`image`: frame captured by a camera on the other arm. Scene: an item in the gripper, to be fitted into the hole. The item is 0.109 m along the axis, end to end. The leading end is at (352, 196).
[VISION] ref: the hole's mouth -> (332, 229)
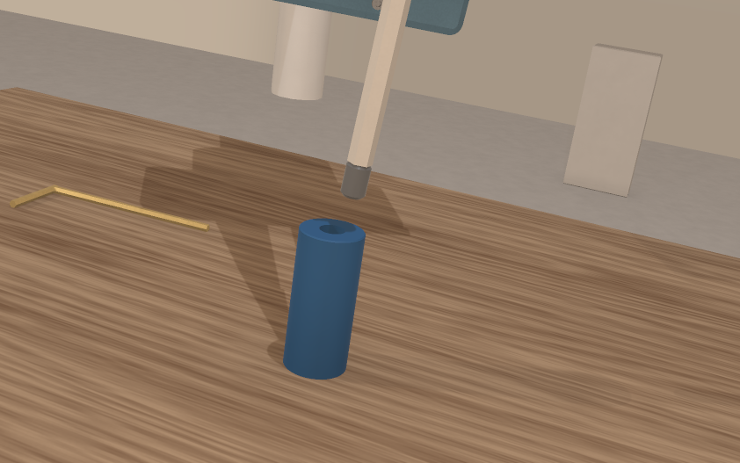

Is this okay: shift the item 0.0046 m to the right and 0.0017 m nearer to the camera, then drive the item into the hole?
No. That move goes the wrong way. Tilt the item's tail end 4.7° to the left, pivoting on its leading end. Shift the item 0.0046 m to the left and 0.0017 m nearer to the camera. Then push it straight in.
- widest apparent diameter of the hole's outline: 27 px
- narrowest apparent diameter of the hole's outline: 9 px
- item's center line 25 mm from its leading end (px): (370, 118)
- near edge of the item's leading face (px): (351, 199)
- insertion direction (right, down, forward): [-0.13, 0.94, 0.32]
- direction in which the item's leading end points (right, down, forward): [-0.21, 0.92, 0.34]
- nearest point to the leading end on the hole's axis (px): (337, 195)
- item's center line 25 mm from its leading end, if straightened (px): (363, 116)
